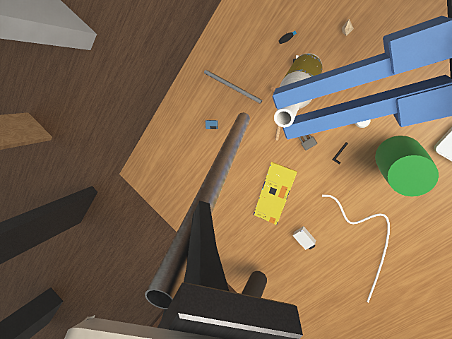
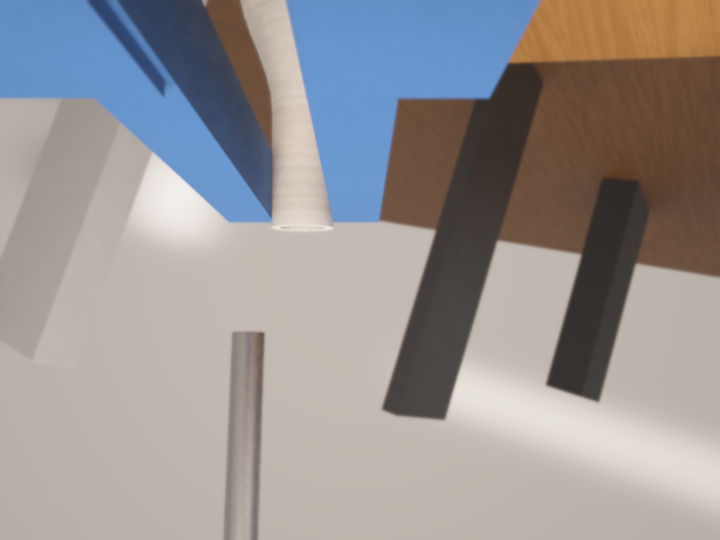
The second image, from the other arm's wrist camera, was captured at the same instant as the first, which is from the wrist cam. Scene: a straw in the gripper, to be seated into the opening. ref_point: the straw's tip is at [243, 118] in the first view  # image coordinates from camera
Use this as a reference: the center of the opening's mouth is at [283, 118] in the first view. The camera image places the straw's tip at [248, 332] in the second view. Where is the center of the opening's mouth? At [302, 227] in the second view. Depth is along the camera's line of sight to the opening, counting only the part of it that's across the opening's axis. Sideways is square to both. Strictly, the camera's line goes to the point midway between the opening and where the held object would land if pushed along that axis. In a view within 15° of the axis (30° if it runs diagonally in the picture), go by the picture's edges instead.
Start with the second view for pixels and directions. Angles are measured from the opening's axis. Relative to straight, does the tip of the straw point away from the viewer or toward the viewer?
away
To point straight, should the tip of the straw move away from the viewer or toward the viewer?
toward
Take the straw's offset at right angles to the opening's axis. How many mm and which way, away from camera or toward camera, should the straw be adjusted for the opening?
23 mm toward the camera.
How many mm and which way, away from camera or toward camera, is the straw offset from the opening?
23 mm away from the camera.
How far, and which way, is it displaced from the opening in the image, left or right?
15 mm left
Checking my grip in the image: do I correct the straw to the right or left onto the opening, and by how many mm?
Right, 15 mm
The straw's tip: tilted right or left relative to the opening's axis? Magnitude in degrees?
right, 1°
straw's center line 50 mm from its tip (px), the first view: [229, 149]
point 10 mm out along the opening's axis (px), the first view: [281, 123]
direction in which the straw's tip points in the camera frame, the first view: [0.23, -0.52, 0.82]
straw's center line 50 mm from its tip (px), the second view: [241, 507]
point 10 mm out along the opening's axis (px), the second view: [302, 265]
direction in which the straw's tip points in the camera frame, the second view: [0.00, -0.98, 0.17]
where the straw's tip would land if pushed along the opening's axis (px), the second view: [249, 235]
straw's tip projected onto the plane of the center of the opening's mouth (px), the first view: [254, 103]
